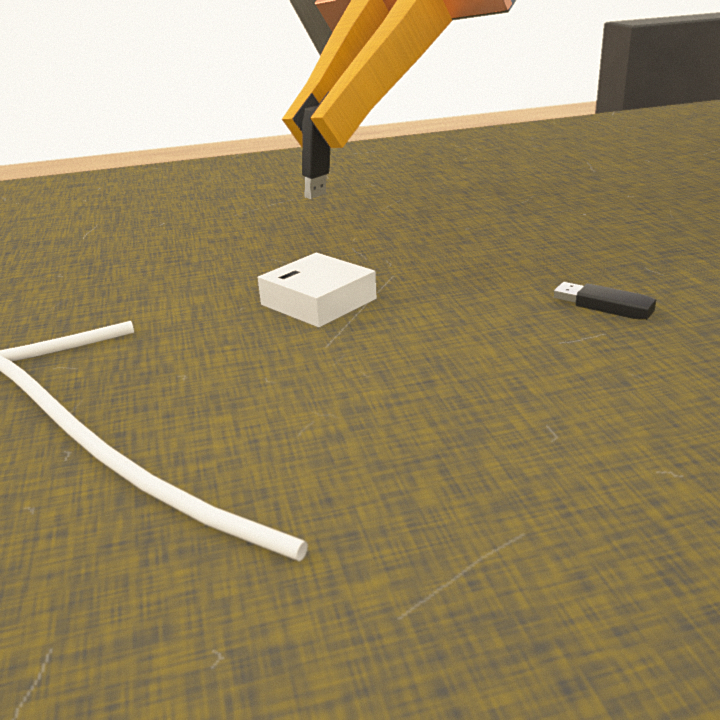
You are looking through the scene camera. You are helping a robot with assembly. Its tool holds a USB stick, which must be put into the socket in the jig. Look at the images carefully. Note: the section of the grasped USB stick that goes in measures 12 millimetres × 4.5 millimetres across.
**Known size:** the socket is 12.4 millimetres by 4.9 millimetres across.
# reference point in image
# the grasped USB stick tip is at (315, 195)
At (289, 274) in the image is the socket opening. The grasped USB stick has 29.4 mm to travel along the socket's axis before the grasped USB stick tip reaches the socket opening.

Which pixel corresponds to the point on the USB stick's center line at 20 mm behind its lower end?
(316, 159)

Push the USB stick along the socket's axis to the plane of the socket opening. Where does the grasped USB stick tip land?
(319, 246)

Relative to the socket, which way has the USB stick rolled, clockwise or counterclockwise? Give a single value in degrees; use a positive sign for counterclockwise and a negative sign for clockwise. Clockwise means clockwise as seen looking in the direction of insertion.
0

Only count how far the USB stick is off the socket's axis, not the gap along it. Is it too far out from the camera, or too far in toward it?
Too far out from the camera, 38 mm.

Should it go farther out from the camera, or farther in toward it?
Farther in toward the camera, 38 mm.

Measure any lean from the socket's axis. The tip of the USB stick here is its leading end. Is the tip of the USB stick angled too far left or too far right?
Too far left
